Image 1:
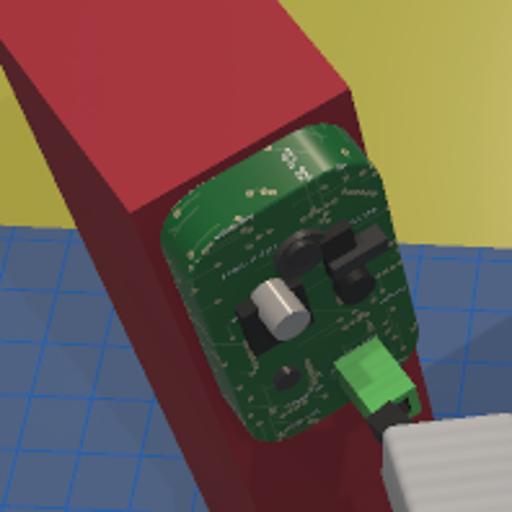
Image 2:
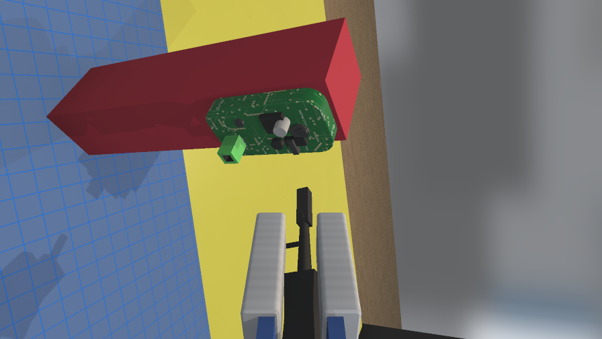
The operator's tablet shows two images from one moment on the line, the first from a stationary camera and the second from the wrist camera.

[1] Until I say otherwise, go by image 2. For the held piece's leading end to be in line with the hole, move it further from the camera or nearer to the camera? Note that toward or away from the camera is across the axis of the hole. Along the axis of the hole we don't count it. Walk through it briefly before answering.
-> Image 2: tip at (304, 190), hole at (227, 158)
Image 1: tip at (381, 418), hole at (397, 412)
Let g be the gap along the axis, d the offset away from image 2's camera, and s the offset to the right in image 2
s ≈ 30.2 mm
In image 2 it looks -0.8 mm out along the axis: 0.84 g + 0.54 d - 0.06 s = -0.8
In image 1 it looks -1.9 mm across the axis (right is positive): 0.67 d + 0.74 s = -1.9
Solving: g = 24.5 mm, d = -36.2 mm
Final answer: further

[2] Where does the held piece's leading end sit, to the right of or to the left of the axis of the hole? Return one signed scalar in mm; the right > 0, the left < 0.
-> 30.2
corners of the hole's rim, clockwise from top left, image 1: (382, 412), (408, 396), (411, 411), (386, 427)
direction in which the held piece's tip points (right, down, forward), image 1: [-0.67, -0.50, 0.55]
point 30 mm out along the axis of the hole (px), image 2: (199, 218)
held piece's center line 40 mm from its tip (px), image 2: (305, 322)
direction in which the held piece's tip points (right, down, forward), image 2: [0.00, -0.81, 0.59]
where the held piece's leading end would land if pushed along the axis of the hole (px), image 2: (320, 134)
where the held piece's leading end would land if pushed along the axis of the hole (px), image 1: (272, 276)

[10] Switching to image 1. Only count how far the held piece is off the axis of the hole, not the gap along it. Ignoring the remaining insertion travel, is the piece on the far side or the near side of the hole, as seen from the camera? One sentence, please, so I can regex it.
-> It is on the near side.

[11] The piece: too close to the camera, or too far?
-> Too close

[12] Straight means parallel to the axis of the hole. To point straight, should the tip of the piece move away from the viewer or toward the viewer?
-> toward

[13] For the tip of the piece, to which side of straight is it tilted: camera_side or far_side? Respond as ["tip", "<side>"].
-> ["tip", "far_side"]

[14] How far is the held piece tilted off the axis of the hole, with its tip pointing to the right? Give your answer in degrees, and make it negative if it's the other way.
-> -8
